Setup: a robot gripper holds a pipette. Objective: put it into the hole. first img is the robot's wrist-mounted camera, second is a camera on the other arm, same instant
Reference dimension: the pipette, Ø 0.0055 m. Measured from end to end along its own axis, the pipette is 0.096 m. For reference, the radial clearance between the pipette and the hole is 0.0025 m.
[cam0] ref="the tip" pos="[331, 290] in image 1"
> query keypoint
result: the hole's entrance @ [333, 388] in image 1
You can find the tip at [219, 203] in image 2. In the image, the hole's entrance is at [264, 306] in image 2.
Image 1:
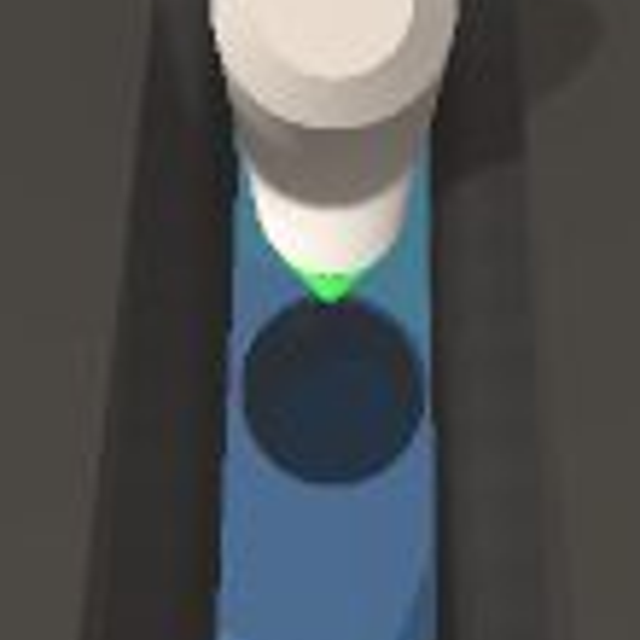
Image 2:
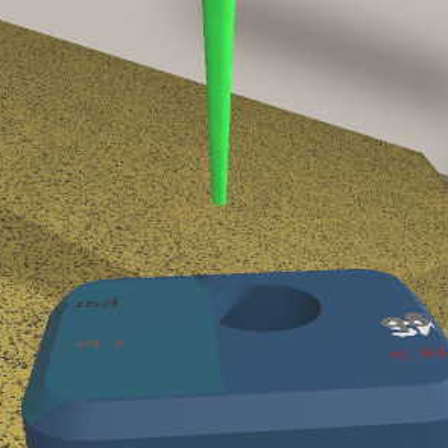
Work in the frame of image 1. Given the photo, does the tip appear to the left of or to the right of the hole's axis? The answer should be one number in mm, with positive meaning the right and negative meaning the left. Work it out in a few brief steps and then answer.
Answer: Tip at [331, 290], hole at [333, 388]
Gap along the axis ≈ 10.3 mm
Pushed straight in, it lands at [334, 308]
Its miss has a component of 0.8 px to the right
Scale that way ≈ 17.64 px/mm
Offset = 0.8 / 17.64 = 0.0 mm
=> 0.0
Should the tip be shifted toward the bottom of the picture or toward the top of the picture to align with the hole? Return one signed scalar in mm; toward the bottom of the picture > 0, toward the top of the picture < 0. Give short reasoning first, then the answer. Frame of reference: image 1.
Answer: Tip at [331, 290], hole at [333, 388]
Gap along the axis ≈ 10.3 mm
Pushed straight in, it lands at [334, 308]
Its miss has a component of 79.5 px toward the top of the picture
Scale that way ≈ 18.36 px/mm
Offset = 79.5 / 18.36 = 4.3 mm
=> 4.3
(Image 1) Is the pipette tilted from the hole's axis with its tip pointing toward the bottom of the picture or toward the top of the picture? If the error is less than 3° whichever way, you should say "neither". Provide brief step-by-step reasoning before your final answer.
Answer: Tip at [331, 290]
50 mm back along its center line: [332, 199]
If it were straight, that would be at [306, 156]
The difference has a component of 42.7 px toward the bottom of the picture
At about 27.16 px/mm, that's 42.7 / 27.16 = 1.6 mm
Its tail end leans asin(1.6 / 50) = 2° that way, so its tip points toward the top of the picture
=> neither
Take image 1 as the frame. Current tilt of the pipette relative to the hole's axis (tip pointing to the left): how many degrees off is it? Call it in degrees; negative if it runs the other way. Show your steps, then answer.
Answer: Tip at [331, 290]
50 mm back along its center line: [332, 199]
If it were straight, that would be at [306, 156]
The difference has a component of 26.0 px to the right
At about 26.64 px/mm, that's 26.0 / 26.64 = 1.0 mm
Its tail end leans asin(1.0 / 50) = 1° that way, so its tip points to the left
=> 1
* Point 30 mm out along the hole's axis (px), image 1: [322, 343]
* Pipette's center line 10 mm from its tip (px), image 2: [218, 75]
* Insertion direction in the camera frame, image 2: [0.01, 0.88, 0.48]
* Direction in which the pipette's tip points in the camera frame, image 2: [-0.01, 0.89, 0.45]
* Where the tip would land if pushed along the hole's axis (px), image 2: [221, 315]
